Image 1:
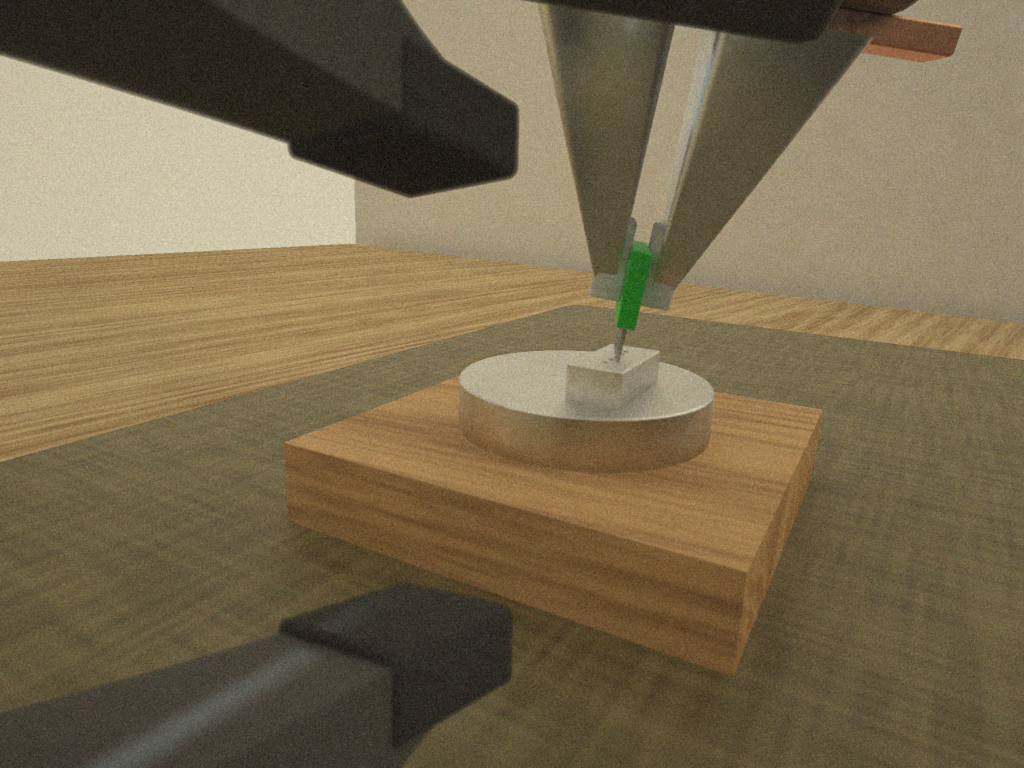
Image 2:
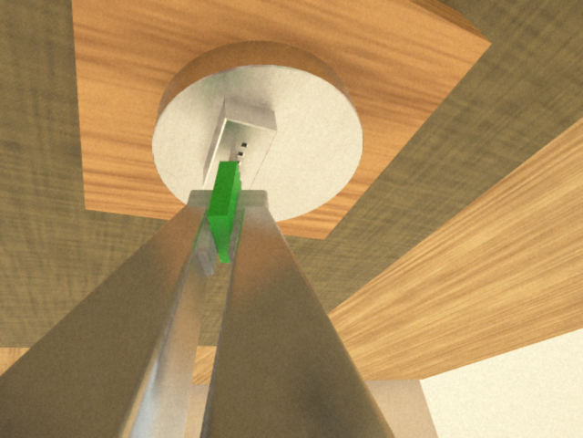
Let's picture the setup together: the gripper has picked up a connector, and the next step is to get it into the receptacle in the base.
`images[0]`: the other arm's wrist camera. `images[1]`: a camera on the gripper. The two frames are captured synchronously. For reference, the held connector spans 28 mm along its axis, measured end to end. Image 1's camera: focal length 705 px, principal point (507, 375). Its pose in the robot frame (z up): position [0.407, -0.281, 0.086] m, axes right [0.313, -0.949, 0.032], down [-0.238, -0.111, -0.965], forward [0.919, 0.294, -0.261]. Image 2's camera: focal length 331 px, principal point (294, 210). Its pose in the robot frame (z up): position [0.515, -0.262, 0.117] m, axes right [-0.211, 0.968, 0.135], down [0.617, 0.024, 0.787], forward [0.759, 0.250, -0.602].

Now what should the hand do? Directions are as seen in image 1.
Tilt the connector's back end 8° left and 4° away from the camera, pivoting on its tip. Turn it 23° clockwise, as seen from its back end. Then guide it straight in.
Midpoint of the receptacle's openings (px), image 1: (615, 356)
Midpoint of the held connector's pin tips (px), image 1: (616, 353)
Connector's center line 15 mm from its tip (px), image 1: (629, 297)
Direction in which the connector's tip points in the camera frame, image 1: [-0.16, 0.93, 0.34]
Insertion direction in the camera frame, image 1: [-0.03, 0.96, 0.26]
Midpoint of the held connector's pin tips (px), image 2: (237, 164)
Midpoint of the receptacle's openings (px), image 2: (237, 163)
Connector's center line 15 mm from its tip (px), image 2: (230, 201)
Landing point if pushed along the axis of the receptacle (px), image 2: (237, 162)
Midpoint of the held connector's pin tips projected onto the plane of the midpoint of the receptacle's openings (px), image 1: (616, 356)
